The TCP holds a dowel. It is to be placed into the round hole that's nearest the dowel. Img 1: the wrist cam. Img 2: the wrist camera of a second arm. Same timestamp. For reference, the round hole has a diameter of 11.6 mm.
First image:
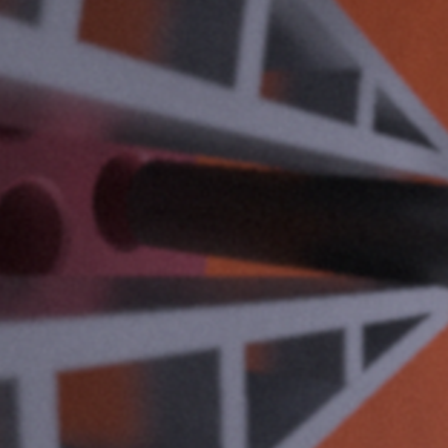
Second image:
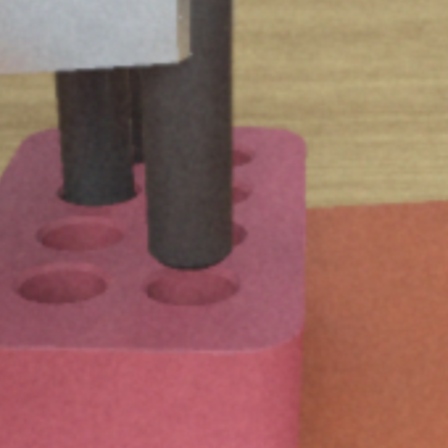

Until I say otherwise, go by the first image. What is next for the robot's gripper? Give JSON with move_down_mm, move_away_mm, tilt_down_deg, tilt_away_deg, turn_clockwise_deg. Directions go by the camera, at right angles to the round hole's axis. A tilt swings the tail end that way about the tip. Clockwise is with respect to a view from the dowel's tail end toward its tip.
{"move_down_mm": -0.1, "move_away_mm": -0.1, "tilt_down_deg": 0, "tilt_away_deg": 0, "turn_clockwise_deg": 0}
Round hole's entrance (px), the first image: (128, 199)
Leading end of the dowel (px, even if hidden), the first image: (149, 202)
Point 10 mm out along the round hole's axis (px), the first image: (184, 205)
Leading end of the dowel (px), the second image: (190, 256)
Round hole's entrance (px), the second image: (190, 284)
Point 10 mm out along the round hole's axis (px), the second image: (189, 209)
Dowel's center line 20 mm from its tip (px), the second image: (187, 97)
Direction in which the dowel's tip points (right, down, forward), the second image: [0.03, 0.81, 0.58]
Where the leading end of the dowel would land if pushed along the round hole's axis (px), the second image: (191, 284)
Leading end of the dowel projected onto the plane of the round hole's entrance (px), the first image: (128, 200)
